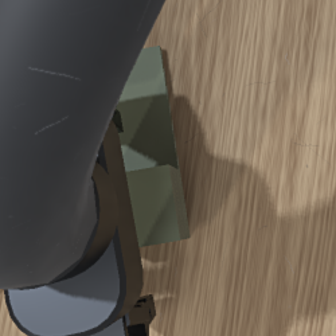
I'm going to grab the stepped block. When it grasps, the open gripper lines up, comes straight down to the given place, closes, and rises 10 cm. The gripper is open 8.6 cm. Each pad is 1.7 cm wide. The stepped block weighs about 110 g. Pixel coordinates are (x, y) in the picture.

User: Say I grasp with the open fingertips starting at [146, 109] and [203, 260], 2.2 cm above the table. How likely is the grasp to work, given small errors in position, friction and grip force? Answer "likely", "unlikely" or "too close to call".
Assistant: likely
